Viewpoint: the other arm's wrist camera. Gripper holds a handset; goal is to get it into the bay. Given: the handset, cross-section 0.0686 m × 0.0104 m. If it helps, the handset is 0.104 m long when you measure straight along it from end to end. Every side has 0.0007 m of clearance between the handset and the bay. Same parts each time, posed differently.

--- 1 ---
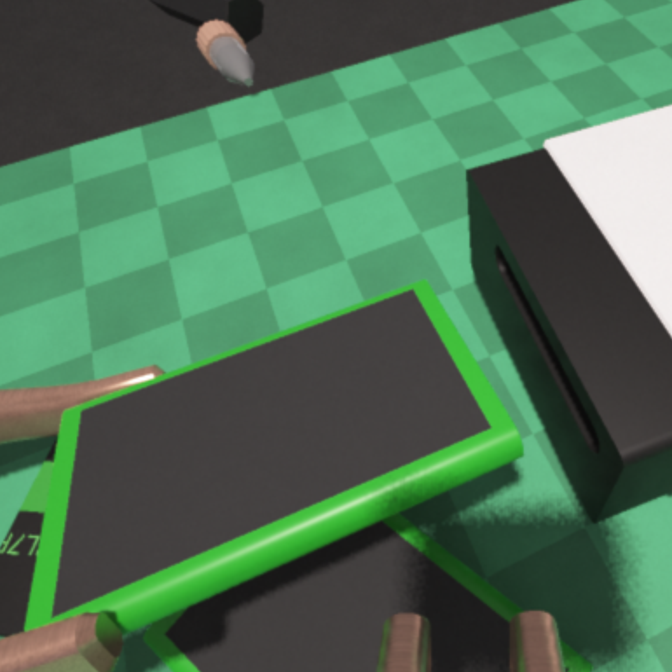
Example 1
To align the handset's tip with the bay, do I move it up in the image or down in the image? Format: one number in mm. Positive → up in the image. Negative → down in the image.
-3
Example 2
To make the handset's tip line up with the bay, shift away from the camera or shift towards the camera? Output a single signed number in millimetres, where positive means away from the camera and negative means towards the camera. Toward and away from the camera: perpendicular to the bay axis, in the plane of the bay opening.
+4
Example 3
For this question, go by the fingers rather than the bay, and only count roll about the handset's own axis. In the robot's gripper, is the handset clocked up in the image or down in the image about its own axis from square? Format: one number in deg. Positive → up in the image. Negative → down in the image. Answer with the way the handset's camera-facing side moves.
-6.4
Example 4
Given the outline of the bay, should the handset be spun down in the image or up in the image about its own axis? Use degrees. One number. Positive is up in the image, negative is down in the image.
-15.6

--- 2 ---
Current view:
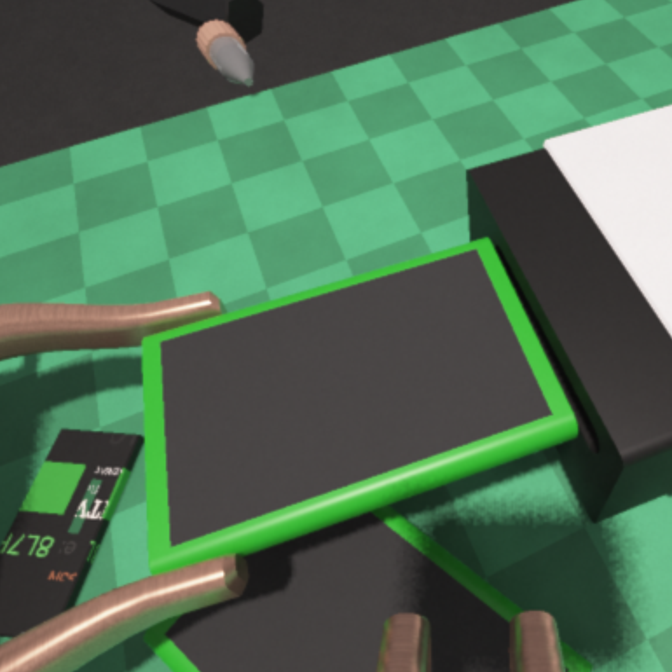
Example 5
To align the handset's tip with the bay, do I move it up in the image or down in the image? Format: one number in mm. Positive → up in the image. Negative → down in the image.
-4
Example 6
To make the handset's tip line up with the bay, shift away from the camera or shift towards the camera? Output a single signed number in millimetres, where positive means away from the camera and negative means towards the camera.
-2
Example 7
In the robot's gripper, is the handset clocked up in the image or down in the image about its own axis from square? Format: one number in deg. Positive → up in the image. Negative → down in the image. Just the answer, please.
-0.1
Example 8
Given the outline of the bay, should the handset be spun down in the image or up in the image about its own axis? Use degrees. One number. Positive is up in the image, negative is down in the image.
0.0

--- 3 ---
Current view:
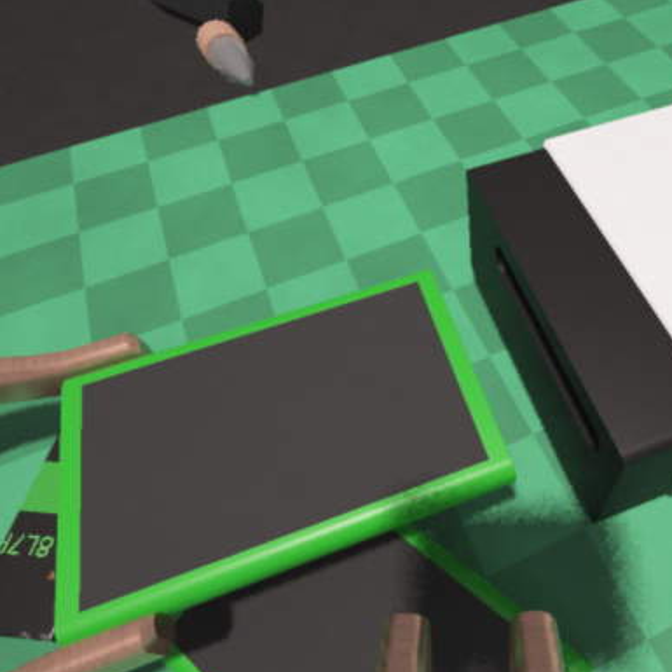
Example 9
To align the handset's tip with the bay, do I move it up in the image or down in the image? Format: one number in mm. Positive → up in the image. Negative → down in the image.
0
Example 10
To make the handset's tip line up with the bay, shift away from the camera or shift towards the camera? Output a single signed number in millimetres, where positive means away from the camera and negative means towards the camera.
0
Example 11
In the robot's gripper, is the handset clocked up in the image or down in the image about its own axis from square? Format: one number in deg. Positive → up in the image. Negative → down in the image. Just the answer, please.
0.0
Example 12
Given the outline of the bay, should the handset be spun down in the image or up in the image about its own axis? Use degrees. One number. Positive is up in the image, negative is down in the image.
0.0

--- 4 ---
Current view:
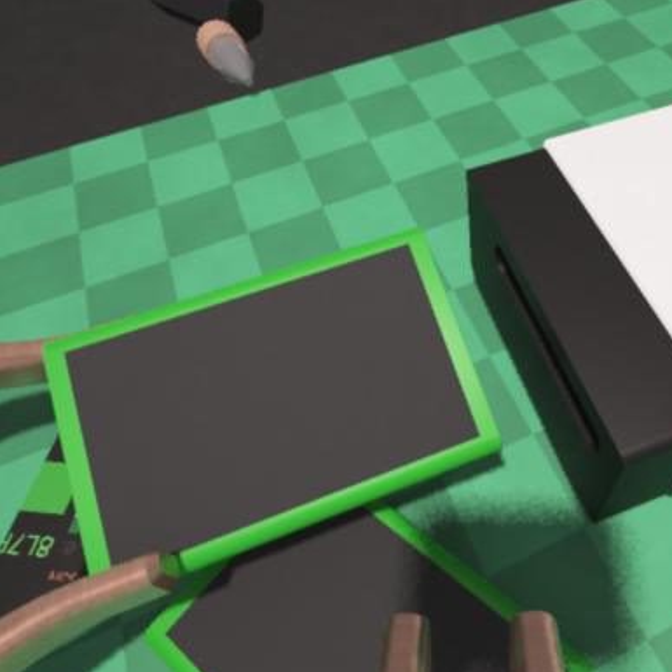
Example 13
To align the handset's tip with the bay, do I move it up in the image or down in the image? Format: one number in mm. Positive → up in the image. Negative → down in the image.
-9
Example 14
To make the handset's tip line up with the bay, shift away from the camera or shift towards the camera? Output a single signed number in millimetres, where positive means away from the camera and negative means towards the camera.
-5
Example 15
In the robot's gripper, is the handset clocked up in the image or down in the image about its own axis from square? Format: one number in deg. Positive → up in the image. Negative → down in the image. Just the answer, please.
-20.4
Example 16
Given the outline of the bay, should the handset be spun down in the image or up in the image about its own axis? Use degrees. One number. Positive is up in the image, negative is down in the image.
+20.4

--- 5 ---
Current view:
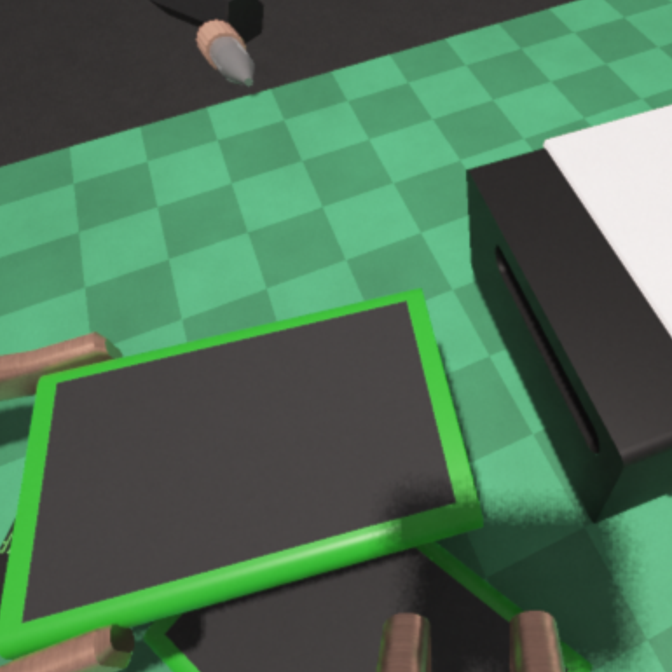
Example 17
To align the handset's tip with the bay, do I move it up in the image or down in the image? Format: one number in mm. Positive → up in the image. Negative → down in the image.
+6
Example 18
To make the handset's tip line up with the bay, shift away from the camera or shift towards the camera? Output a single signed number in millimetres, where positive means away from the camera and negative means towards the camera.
+6
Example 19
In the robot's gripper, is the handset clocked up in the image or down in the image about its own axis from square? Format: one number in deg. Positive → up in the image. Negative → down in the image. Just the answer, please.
-0.6
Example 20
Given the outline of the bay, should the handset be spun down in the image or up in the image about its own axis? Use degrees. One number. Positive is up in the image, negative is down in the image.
+0.6

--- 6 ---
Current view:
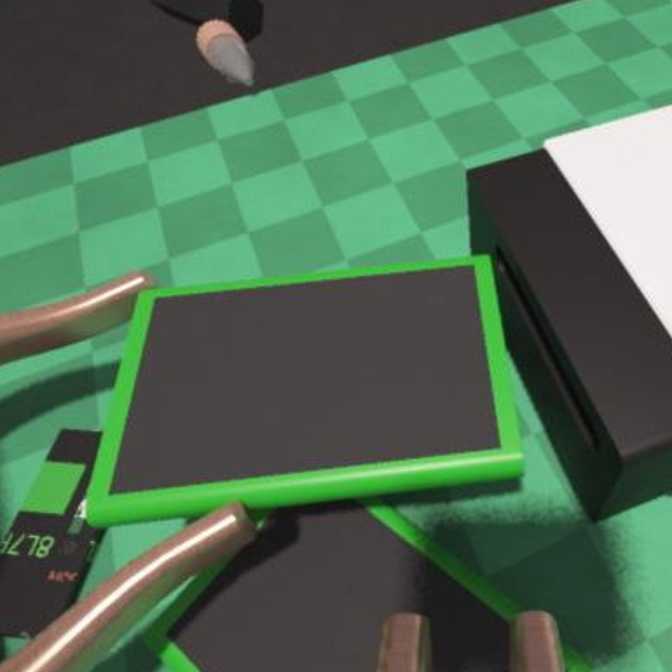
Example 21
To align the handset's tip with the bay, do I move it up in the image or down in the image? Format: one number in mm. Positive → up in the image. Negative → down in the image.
0
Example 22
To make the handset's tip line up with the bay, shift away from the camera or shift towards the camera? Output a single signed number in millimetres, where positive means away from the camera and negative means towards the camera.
0
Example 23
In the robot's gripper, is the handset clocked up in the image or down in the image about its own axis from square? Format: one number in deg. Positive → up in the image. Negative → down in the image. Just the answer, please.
-0.1
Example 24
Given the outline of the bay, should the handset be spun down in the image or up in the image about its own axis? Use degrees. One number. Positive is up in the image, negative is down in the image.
0.0

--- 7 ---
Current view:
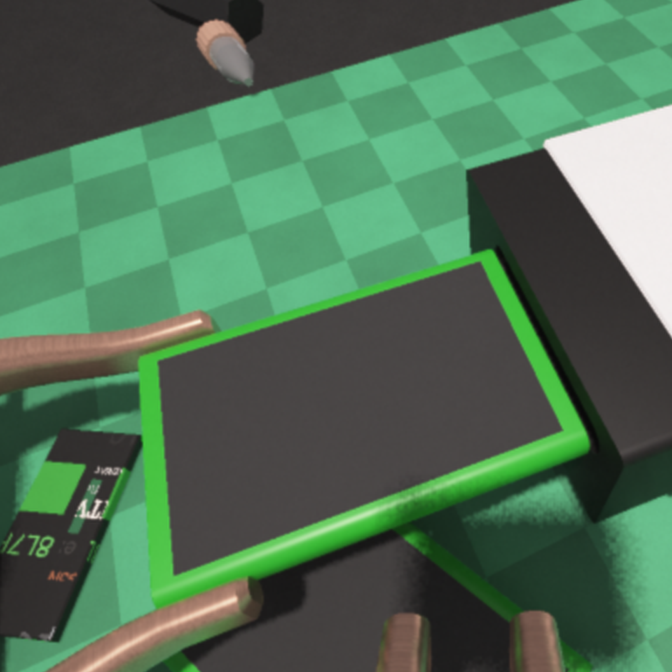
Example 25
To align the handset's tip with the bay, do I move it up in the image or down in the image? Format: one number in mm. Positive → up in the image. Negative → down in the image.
0
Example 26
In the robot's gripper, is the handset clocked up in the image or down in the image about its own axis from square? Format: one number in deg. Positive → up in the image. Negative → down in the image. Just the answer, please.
0.0
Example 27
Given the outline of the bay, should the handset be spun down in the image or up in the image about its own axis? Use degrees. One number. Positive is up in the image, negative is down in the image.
0.0

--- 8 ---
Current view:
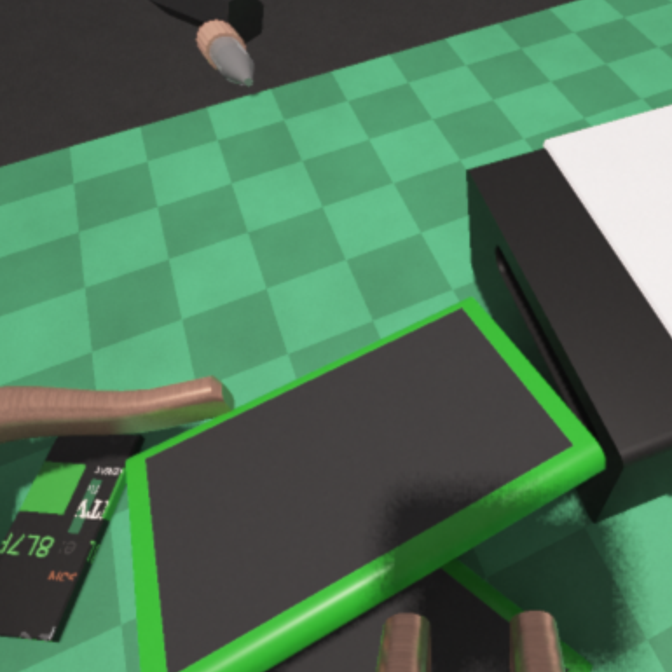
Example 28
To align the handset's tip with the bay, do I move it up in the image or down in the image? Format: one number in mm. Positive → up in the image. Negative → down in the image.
+7
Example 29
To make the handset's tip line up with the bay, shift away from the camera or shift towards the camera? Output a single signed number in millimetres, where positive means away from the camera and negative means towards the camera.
+3
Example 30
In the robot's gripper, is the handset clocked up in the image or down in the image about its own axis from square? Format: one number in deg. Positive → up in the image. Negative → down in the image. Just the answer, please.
+14.2
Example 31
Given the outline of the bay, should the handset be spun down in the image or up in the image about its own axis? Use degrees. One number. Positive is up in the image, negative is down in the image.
-14.4
